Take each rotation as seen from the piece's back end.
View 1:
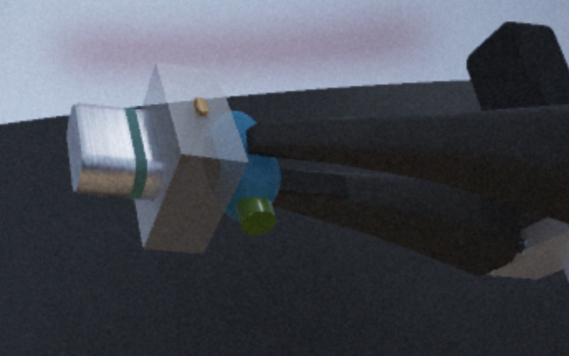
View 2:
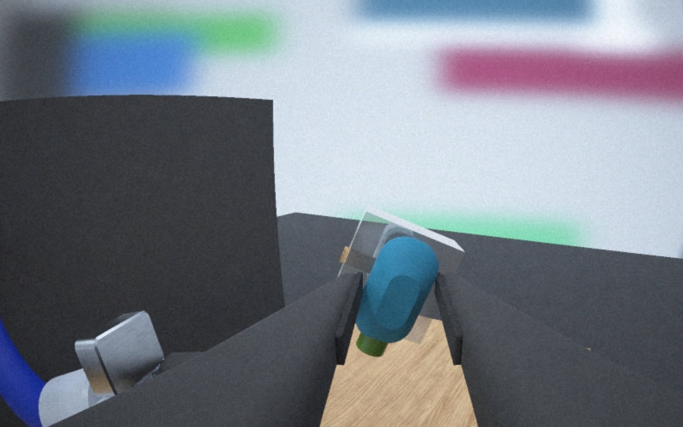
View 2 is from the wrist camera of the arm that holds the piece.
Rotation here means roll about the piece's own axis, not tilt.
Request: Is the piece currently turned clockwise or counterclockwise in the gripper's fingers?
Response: clockwise
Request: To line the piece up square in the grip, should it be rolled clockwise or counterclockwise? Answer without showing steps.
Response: counterclockwise
